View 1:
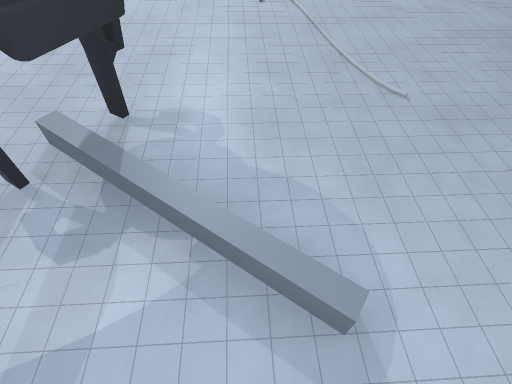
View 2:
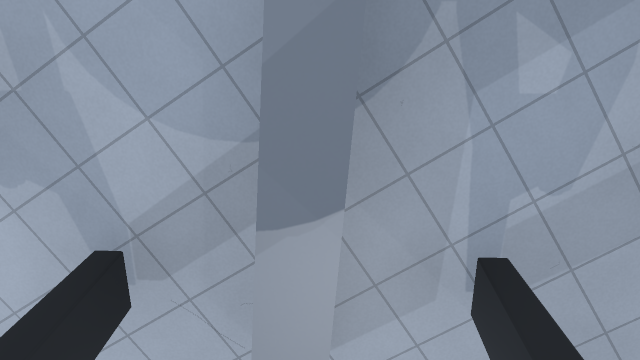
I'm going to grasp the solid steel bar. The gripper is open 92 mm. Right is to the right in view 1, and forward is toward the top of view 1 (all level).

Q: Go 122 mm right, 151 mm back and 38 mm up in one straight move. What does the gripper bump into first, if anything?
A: Nothing
